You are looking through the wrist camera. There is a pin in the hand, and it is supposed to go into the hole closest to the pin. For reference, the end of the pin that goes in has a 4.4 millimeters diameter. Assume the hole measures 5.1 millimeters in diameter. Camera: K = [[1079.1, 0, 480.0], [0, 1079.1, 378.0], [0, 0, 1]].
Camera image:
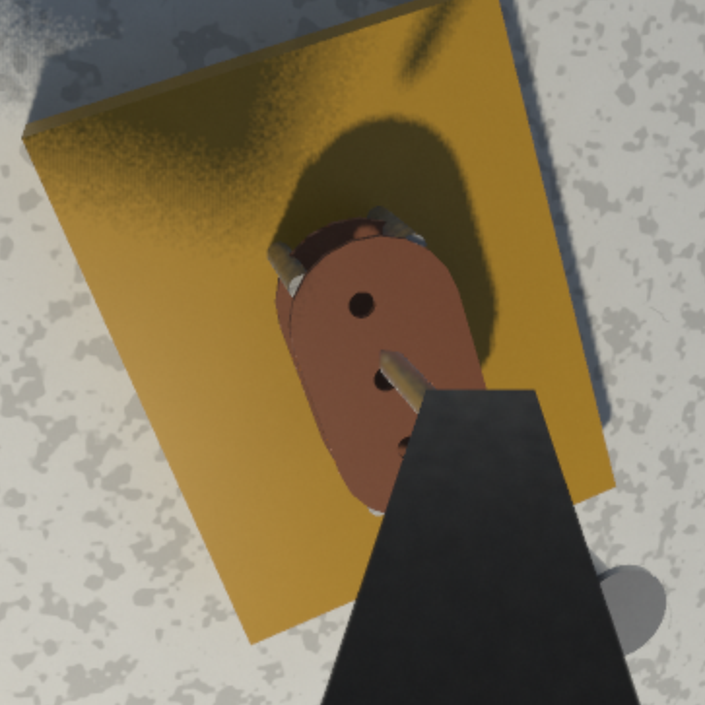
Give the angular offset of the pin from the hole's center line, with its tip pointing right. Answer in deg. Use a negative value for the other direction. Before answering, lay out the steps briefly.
Tip at [381, 351]
50 mm back along its center line: [500, 481]
If it were straight, that would be at [485, 484]
The difference has a component of 15.1 px right
At about 7.96 px/mm, that's 15.1 / 7.96 = 1.9 mm
Its tail end leans asin(1.9 / 50) = 2° that way, so its tip points left
Answer: -2
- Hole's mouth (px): [362, 305]
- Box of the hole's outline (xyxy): [348, 291, 375, 318]
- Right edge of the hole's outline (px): [375, 303]
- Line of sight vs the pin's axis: 25 degrees
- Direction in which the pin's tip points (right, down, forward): [-0.36, -0.33, 0.87]
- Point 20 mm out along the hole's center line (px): [389, 338]
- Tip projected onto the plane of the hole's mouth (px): [343, 303]
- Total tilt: 2 degrees
